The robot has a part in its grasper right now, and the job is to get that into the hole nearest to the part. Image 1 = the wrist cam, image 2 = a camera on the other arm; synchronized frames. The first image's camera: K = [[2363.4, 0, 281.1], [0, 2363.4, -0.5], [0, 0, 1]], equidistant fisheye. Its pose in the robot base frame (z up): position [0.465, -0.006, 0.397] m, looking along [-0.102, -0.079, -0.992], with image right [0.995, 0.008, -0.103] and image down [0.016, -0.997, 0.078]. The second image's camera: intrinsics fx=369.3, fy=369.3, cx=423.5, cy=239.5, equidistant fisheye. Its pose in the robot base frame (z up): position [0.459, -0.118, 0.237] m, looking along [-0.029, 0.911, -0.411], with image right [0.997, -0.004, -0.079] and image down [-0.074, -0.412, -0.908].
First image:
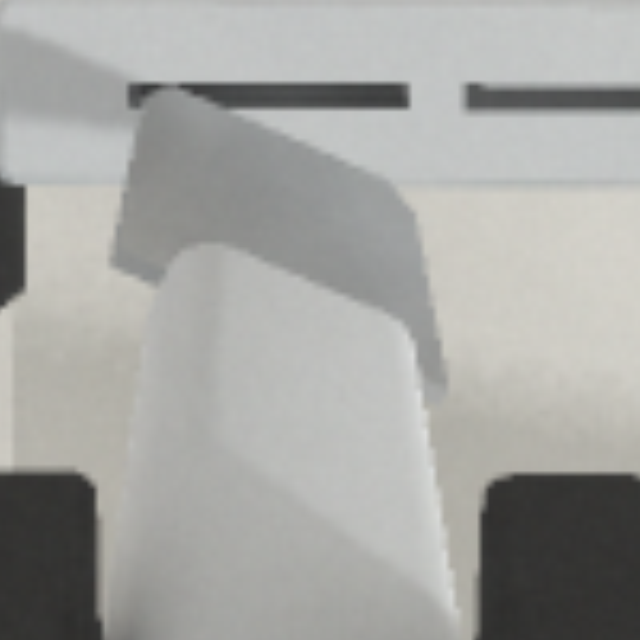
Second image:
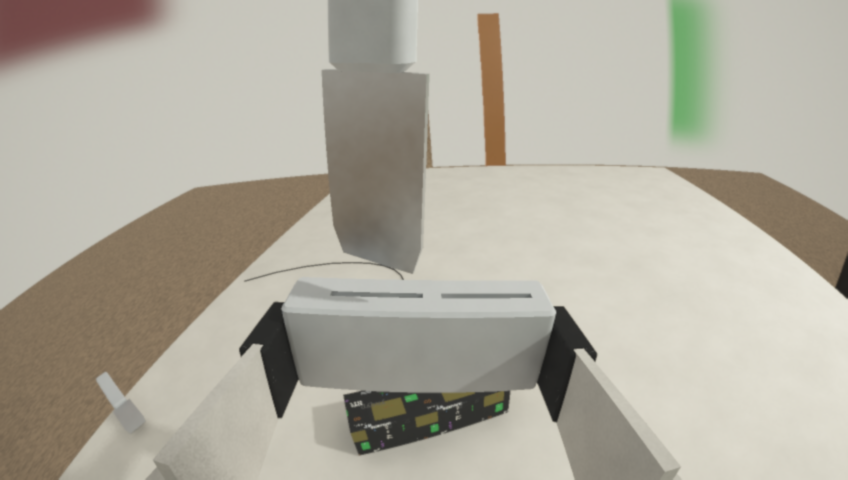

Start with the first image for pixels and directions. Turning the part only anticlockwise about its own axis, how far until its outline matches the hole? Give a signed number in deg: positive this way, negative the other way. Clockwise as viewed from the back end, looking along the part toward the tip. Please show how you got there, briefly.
Across its tip, its midline runs from (171, 89) to (382, 181)
Matched to the hole, that would run from (161, 135) to (394, 136)
So it's rolled about 24° clockwise
Answer: +24
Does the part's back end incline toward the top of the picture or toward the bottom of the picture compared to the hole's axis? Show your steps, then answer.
Tip at (278, 135)
50 mm back along its center line: (280, 343)
If it were straight, that would be at (272, 243)
The difference has a component of 101.8 px toward the bottom of the picture
At about 14.69 px/mm, that's 101.8 / 14.69 = 6.9 mm
Its back end leans asin(6.9 / 50) = 8° that way, so its tip points toward the top of the picture
Answer: Down
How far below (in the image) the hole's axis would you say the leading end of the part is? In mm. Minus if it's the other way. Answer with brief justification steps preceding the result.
Tip at (278, 135), hole at (269, 96)
Gap along the axis ≈ 11.3 mm
Pushed straight in, it lands at (278, 118)
Its miss has a component of 22.4 px toward the bottom of the picture
Scale that way ≈ 10.81 px/mm
Offset = 22.4 / 10.81 = 2.1 mm
Answer: +2.1
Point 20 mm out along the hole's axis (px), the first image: (266, 126)
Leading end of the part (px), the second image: (377, 262)
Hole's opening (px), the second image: (376, 294)
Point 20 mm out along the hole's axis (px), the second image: (373, 227)
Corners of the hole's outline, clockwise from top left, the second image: (331, 291), (423, 293), (423, 298), (329, 295)
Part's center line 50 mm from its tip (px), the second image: (371, 57)
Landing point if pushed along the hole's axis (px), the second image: (378, 299)
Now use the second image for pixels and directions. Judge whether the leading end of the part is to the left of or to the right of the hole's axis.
Right
